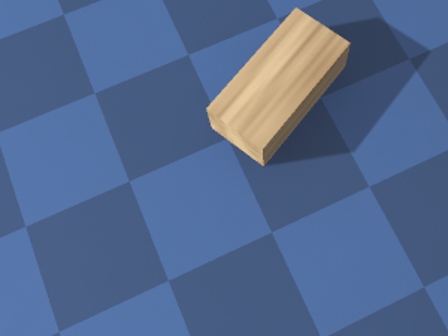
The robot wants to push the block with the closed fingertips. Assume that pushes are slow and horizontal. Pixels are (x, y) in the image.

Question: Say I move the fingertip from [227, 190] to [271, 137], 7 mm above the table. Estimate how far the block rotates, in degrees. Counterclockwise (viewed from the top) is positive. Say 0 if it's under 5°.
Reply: 14
